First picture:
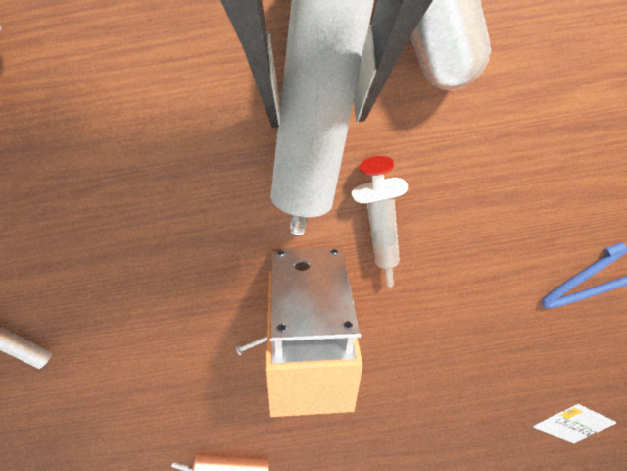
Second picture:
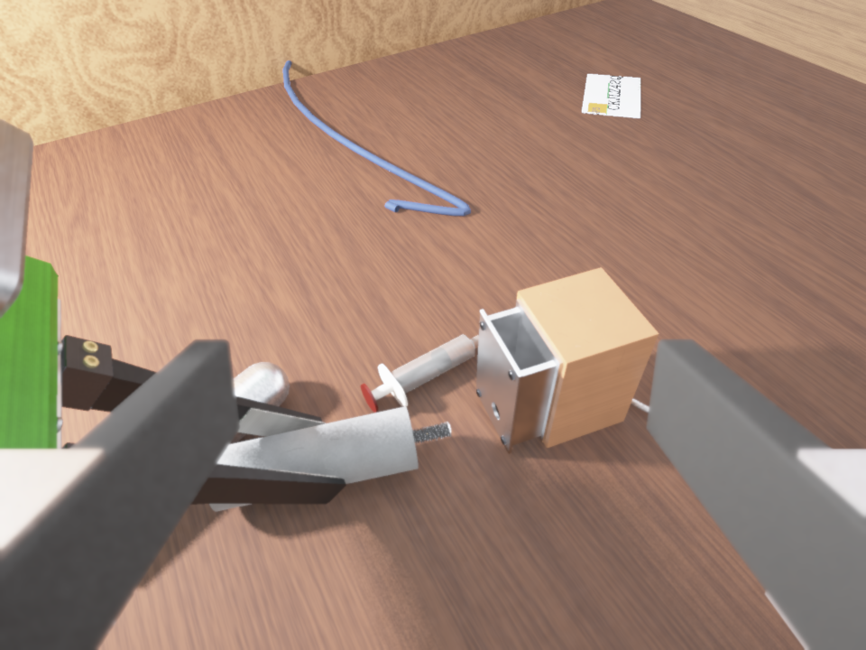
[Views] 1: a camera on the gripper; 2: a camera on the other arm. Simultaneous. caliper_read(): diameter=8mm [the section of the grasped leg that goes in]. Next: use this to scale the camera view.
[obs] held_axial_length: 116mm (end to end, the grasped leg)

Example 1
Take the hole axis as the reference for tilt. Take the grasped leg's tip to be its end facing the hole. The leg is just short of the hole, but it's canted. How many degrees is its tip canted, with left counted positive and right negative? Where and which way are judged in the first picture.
+7°
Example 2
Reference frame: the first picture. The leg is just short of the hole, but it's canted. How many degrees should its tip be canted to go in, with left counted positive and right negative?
-7°
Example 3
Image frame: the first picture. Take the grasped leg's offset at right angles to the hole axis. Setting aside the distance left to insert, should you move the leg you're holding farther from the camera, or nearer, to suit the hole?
Farther
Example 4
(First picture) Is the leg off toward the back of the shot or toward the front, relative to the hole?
Toward the front
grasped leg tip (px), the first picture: (297, 230)
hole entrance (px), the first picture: (301, 265)
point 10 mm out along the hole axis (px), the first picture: (302, 252)
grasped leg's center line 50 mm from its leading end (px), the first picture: (310, 141)
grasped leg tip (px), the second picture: (449, 429)
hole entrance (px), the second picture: (495, 410)
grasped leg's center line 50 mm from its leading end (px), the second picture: (350, 450)
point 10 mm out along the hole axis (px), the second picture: (478, 416)
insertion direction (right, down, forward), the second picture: [0.94, -0.27, 0.21]
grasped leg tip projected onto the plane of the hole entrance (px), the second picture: (498, 412)
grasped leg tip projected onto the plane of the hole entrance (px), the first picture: (297, 267)
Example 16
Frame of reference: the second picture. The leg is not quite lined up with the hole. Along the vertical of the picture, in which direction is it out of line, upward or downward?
Downward
